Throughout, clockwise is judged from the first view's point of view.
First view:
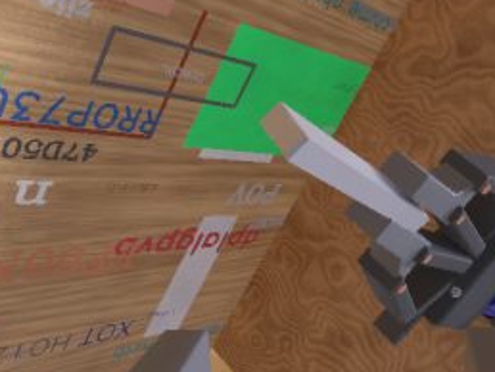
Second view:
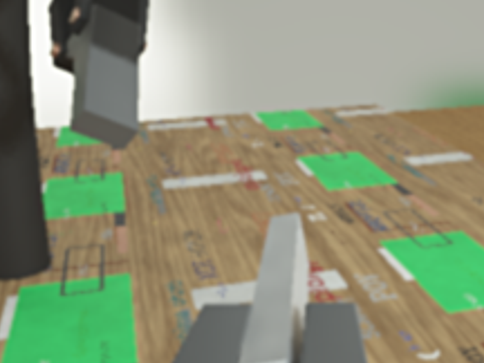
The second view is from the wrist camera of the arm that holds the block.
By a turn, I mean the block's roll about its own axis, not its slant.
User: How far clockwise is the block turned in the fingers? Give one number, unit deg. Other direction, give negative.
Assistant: 9
